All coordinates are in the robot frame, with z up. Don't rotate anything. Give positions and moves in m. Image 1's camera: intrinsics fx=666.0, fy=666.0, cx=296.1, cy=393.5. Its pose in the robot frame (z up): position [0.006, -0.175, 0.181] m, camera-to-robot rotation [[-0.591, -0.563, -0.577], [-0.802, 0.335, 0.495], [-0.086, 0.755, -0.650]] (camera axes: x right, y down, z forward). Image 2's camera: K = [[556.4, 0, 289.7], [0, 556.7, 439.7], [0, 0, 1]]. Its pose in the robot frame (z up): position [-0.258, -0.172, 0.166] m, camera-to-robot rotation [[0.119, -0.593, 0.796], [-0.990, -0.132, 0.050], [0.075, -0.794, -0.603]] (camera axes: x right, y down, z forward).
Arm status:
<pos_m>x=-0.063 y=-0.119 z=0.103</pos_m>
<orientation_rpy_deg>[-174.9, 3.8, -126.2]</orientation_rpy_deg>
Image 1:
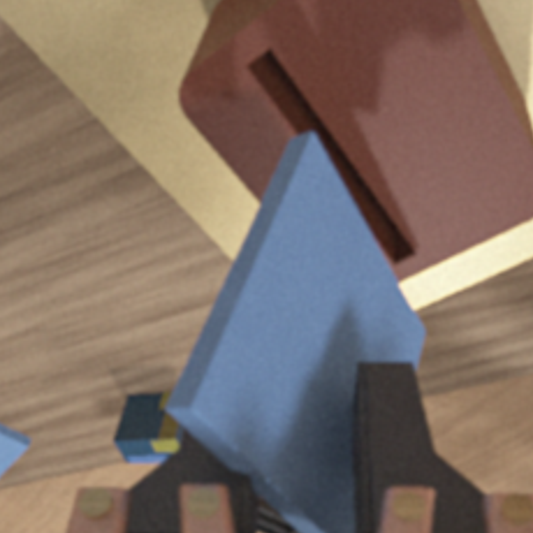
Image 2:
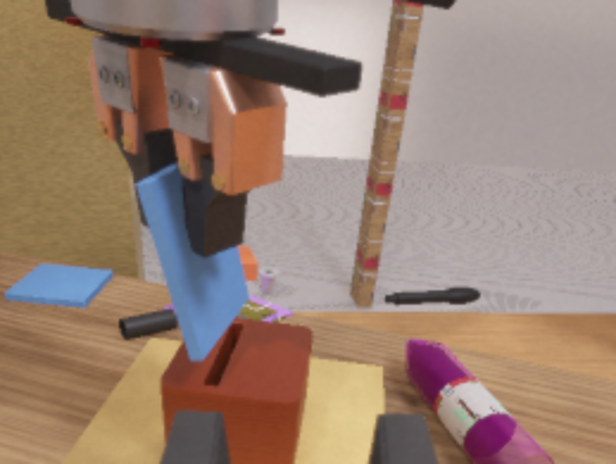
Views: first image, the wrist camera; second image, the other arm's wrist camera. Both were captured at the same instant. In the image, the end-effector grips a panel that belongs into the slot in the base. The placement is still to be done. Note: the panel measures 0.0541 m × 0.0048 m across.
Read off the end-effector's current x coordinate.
-0.063 m
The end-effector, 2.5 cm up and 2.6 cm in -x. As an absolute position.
x=-0.089 y=-0.119 z=0.128
